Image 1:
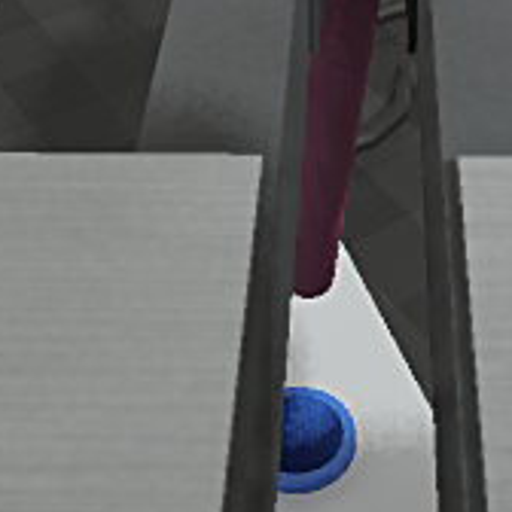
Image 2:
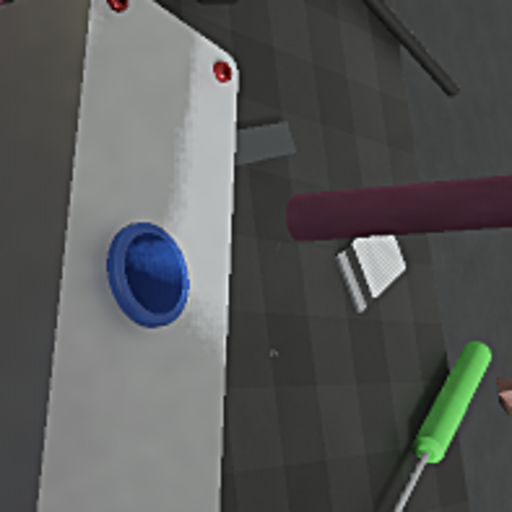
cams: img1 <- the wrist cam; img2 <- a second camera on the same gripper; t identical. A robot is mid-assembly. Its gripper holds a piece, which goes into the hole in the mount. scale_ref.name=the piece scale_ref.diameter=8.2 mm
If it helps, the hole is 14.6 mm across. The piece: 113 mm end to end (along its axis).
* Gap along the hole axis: 0.0280 m
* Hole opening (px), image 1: [297, 433]
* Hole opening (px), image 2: [154, 273]
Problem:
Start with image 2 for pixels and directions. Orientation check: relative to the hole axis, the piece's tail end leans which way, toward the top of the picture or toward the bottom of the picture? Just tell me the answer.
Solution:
Down
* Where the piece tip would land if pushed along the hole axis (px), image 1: [305, 402]
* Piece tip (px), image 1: [307, 275]
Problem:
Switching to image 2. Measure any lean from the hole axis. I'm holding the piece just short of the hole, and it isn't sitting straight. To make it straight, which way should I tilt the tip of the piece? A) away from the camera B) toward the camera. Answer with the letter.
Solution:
B
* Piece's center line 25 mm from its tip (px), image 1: [323, 164]
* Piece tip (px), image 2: [300, 217]
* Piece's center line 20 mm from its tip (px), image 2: [403, 209]
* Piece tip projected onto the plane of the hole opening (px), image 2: [169, 253]
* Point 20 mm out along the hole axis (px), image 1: [298, 343]
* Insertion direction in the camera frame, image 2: [-0.90, 0.23, 0.37]
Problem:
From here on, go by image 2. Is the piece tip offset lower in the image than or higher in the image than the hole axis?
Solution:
Higher
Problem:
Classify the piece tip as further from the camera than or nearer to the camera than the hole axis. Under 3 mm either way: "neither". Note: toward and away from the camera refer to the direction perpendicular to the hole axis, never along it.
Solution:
Further
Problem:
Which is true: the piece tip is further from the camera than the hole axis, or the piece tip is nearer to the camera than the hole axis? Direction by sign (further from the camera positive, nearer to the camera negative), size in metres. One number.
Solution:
0.0052
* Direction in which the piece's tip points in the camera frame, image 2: [-0.91, 0.07, 0.40]
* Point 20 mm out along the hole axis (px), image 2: [248, 248]
